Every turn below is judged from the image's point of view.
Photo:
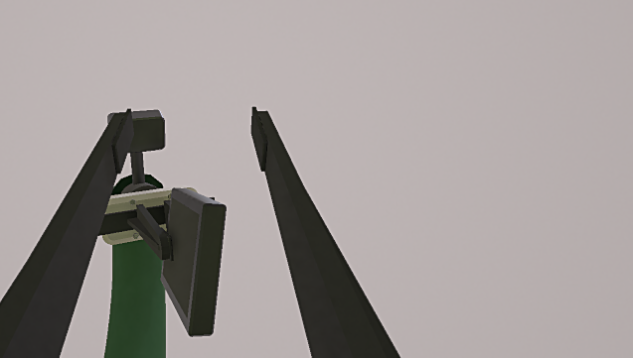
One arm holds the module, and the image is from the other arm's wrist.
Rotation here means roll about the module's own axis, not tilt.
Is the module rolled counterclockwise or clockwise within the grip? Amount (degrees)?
13° clockwise
